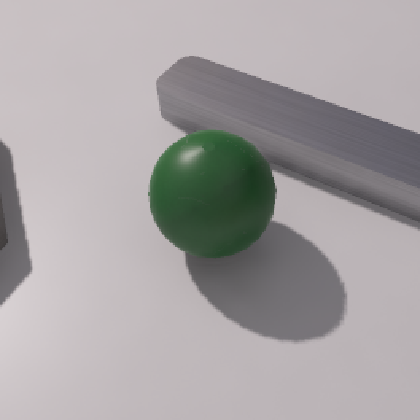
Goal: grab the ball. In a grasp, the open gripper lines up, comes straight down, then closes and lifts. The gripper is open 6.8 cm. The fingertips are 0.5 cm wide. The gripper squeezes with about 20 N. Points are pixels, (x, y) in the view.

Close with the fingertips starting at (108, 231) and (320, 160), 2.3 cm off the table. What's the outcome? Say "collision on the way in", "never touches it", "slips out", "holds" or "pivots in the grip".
holds
